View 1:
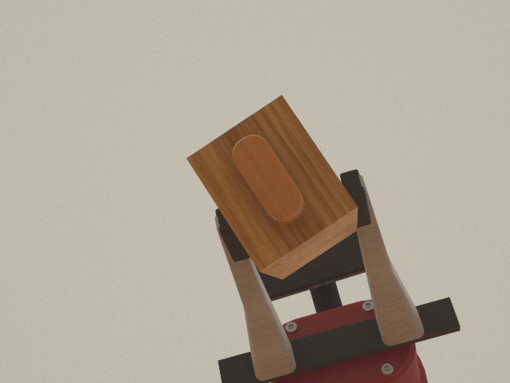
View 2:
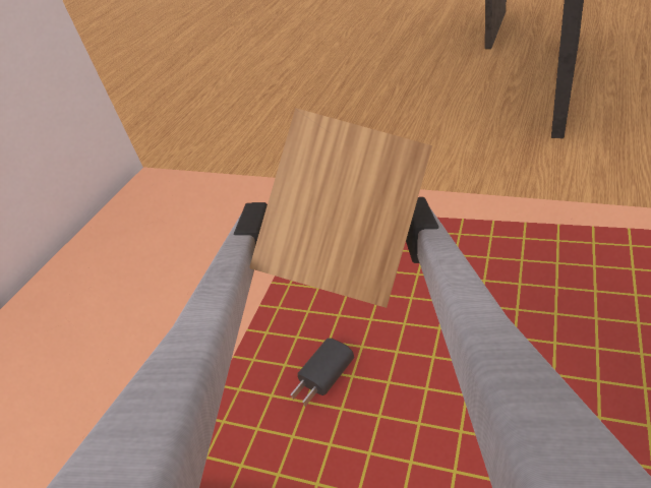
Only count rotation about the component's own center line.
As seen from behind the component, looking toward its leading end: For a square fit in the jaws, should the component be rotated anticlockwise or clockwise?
anticlockwise
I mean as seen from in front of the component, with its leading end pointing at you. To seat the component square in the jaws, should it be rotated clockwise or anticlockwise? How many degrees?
clockwise, 17.7 degrees
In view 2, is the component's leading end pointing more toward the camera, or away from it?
away
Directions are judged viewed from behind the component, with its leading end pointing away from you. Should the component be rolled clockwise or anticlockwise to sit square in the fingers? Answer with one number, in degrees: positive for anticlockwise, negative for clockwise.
17.7
